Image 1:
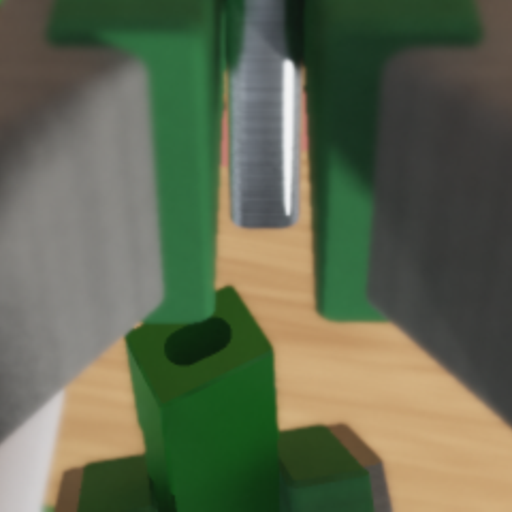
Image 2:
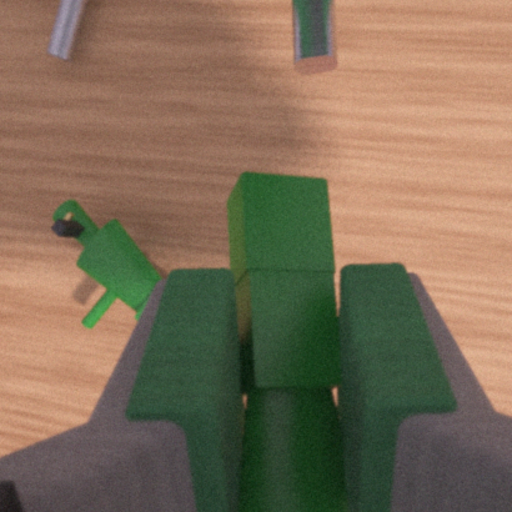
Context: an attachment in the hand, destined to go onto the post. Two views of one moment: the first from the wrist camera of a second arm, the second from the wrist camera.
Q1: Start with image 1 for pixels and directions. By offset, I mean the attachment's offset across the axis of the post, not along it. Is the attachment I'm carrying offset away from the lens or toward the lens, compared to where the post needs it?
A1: It's offset away from the lens.

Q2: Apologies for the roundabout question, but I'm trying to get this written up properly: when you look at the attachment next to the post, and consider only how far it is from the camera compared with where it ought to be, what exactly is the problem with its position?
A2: It's too far from the camera

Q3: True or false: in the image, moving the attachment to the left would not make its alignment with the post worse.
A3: False

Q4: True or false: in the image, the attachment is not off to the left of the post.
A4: False

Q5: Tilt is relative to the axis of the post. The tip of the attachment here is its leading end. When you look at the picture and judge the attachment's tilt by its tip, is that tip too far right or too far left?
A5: The tip is too far left.

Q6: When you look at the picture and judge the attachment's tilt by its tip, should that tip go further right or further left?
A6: The tip should go further right.

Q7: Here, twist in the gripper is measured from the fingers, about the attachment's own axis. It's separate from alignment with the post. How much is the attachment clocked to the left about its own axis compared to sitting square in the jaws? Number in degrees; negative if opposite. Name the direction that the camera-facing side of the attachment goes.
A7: -18

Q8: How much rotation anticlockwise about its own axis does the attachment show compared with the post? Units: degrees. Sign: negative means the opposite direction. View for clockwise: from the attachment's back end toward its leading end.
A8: -29

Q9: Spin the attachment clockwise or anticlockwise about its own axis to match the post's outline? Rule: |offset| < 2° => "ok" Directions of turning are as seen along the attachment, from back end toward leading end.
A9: Anticlockwise
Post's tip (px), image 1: (264,212)
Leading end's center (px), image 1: (198,340)
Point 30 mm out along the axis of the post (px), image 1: (264,443)
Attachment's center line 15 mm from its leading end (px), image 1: (209,445)
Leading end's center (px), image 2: (275,189)
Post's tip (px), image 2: (315,65)
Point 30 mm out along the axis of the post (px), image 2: (325,284)
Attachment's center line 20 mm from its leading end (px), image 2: (286,340)
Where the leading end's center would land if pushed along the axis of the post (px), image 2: (272,75)
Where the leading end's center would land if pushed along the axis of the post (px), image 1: (192,205)
